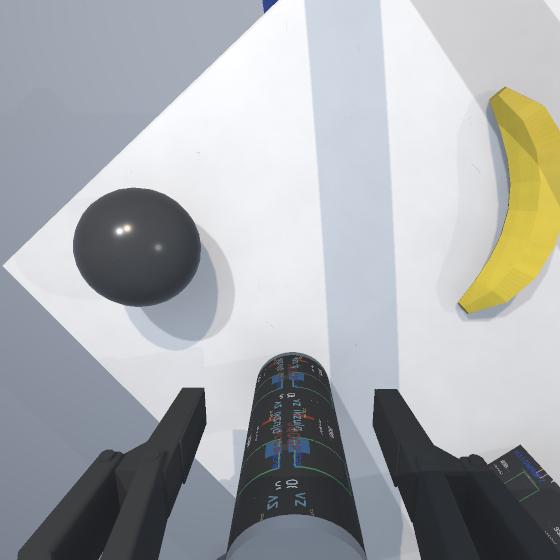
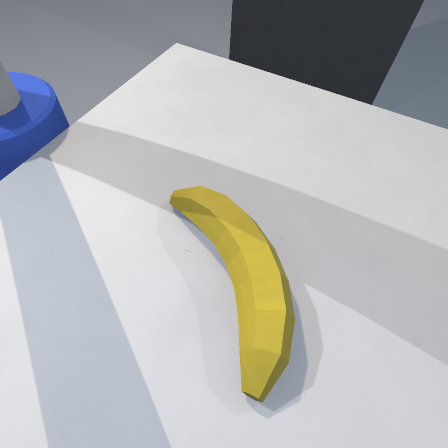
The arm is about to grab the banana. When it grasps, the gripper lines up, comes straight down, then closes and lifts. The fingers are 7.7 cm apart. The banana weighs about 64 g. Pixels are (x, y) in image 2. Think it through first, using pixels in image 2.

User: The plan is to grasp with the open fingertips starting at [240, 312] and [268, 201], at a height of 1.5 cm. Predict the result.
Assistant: Way in: a finger hits the banana at [257, 309].
Answer: A finger hits the banana on the way in.
